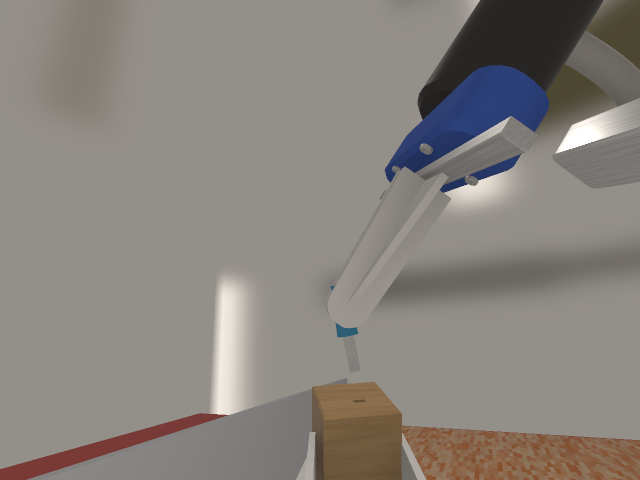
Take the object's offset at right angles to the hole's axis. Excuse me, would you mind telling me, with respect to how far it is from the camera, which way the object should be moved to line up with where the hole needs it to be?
Nearer the camera

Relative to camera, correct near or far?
Near

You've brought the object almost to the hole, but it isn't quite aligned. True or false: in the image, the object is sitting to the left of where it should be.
True

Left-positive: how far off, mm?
2 mm

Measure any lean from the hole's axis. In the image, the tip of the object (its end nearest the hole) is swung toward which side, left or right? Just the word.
right

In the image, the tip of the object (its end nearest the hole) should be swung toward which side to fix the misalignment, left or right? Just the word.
left
